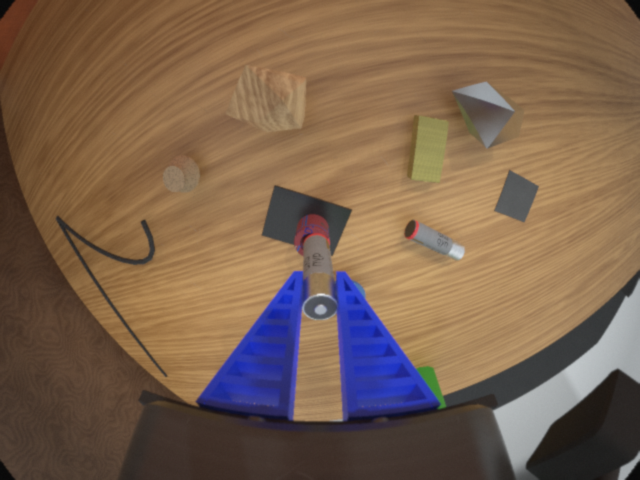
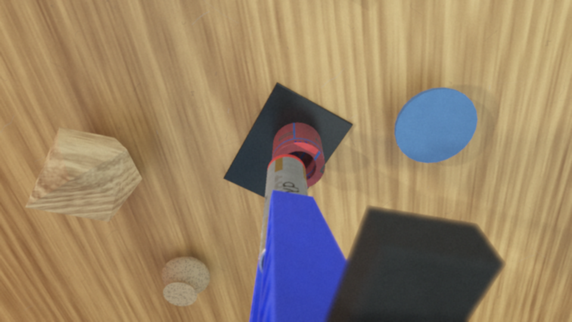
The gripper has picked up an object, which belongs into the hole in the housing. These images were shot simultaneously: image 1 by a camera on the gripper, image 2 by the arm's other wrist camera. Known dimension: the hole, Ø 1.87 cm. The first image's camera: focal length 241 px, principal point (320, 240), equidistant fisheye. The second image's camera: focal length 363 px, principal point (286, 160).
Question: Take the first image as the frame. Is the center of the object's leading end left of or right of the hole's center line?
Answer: Right
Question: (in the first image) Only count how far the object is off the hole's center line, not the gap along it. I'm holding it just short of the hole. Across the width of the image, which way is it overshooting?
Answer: To the right.
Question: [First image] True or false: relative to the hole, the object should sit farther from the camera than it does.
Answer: True
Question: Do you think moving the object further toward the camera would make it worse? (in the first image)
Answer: Yes
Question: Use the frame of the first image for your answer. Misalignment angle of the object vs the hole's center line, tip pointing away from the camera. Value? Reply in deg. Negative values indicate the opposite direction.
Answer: 0
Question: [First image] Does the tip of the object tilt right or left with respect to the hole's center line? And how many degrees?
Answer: Left, 3°
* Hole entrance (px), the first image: (311, 243)
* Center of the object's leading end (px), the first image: (316, 244)
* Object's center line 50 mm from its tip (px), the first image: (319, 289)
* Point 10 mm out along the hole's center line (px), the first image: (311, 250)
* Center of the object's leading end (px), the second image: (286, 171)
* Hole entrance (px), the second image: (298, 167)
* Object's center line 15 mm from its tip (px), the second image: (286, 186)
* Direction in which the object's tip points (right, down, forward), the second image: [0.00, -0.44, 0.90]
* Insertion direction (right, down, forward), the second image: [0.01, -0.48, 0.88]
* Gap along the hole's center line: 13 mm
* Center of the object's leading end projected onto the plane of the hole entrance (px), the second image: (286, 158)
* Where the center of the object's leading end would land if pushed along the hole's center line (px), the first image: (316, 236)
